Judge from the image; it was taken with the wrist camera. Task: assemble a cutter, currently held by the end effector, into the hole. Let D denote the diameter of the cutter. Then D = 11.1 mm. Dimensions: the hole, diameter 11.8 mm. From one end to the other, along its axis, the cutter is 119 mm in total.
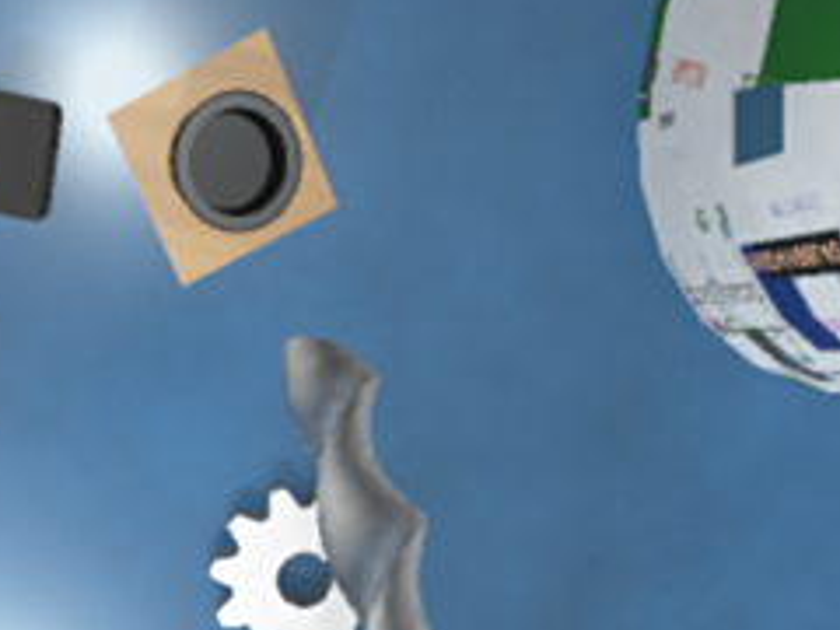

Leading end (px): (324, 361)
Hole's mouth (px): (238, 162)
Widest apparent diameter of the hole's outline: 110 px
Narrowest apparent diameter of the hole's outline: 99 px
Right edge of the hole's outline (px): (287, 162)
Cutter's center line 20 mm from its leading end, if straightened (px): (344, 384)
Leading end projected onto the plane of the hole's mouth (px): (315, 350)
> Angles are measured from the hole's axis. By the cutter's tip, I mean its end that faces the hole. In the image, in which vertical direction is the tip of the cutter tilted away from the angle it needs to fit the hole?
Up
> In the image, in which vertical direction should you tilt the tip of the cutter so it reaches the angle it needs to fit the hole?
Down
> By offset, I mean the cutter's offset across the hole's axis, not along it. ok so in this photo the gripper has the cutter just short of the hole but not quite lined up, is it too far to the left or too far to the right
too far to the right
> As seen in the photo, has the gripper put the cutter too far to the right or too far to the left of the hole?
It has put it too far to the right.
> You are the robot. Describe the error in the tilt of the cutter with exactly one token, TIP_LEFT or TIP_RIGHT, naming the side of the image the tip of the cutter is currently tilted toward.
TIP_LEFT
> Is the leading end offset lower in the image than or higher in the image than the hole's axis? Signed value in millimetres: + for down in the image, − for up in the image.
21.1
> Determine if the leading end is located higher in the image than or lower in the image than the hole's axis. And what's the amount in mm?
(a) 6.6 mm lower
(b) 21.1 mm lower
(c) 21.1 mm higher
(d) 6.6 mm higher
b
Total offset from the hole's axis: 23.2 mm
